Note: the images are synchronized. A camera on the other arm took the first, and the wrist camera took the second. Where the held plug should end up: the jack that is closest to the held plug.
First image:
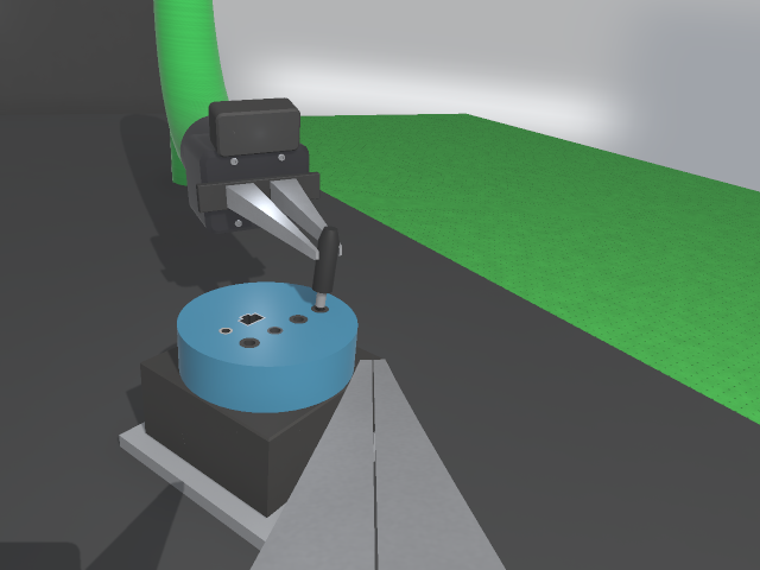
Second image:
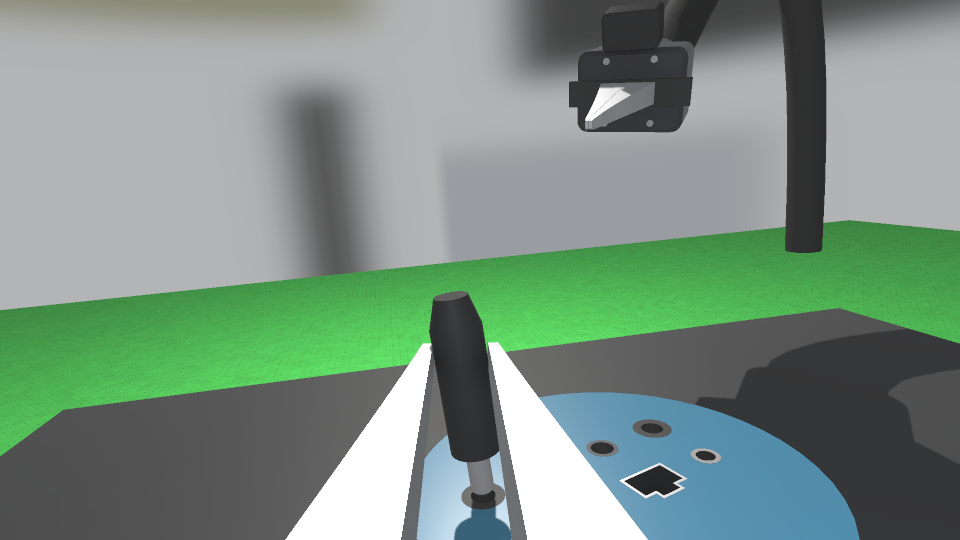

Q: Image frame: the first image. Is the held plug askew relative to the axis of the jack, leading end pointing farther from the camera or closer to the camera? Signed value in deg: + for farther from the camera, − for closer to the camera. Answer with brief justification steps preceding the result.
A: If it were straight, the held plug would be seen about 63° from end-on
It's seen about 65° from end-on
Its tail end leans 65 - 63 = 2° farther from the camera, so its leading end points closer to the camera
So: -2
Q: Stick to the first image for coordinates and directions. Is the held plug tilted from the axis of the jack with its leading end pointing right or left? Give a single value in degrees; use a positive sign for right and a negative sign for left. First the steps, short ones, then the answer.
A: Leading end at (319, 306)
30 mm back along its center line: (326, 258)
If it were straight, that would be at (322, 258)
The difference has a component of 3.8 px right
At about 1.81 px/mm, that's 3.8 / 1.81 = 2.1 mm
Its tail end leans asin(2.1 / 30) = 4° that way, so its leading end points left
So: -4
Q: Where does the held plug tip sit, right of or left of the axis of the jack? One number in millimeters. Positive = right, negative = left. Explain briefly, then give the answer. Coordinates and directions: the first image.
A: Leading end at (319, 306), jack at (319, 308)
Gap along the axis ≈ 1.4 mm
Pushed straight in, it lands at (319, 308)
Its miss has a component of 0.2 px left
Scale that way ≈ 1.75 px/mm
Offset = 0.2 / 1.75 = 0.1 mm
So: -0.1
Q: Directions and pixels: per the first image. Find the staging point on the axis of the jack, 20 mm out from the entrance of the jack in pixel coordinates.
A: (321, 277)
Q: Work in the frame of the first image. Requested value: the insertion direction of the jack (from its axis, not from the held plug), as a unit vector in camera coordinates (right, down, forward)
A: [-0.10, 0.91, 0.41]
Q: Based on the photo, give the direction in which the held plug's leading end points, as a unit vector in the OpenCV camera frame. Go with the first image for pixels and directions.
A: [-0.16, 0.91, 0.38]
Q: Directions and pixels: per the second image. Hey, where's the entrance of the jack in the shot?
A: (483, 495)
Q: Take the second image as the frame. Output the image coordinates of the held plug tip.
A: (483, 490)
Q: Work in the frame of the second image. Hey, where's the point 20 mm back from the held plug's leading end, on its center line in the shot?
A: (470, 412)
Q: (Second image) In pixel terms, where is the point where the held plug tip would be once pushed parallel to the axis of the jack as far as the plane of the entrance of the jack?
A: (483, 495)
